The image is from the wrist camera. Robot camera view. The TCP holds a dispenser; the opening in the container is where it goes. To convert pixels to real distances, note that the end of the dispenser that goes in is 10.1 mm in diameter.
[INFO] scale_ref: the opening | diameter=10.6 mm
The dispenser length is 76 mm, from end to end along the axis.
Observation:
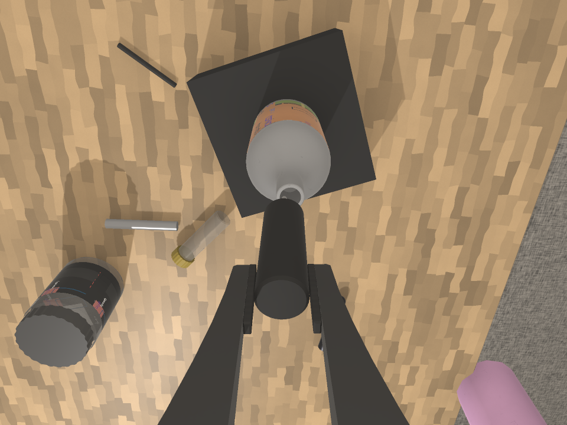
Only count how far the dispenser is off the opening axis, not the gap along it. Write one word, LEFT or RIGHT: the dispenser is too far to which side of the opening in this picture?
LEFT

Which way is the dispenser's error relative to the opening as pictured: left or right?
Left

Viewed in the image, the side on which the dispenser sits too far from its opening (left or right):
Left

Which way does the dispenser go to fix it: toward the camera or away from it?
Away from the camera, 2 mm.

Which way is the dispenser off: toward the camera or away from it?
Toward the camera, 2 mm.
